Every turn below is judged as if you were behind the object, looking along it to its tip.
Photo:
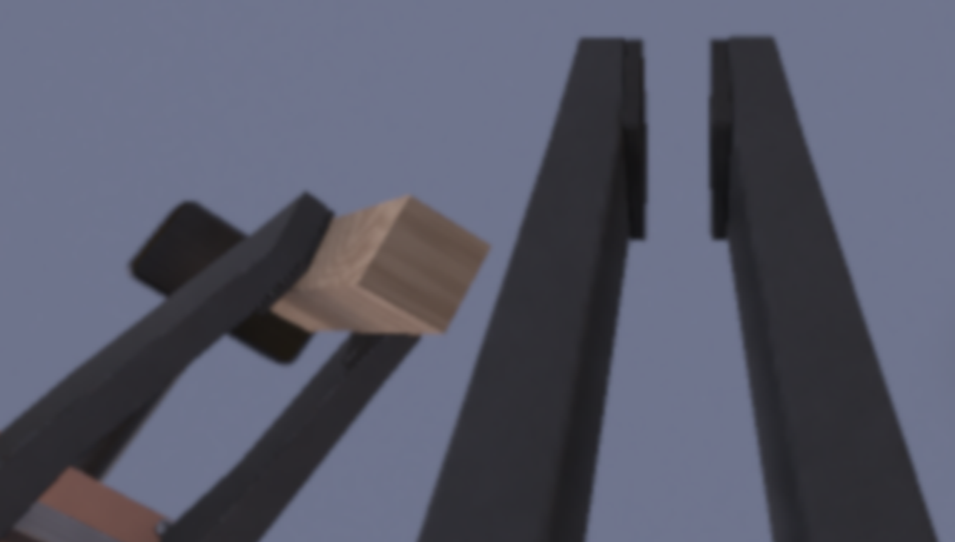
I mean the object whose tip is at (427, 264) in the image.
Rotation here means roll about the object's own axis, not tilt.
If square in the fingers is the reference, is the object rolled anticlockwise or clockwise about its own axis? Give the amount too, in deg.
clockwise, 4°
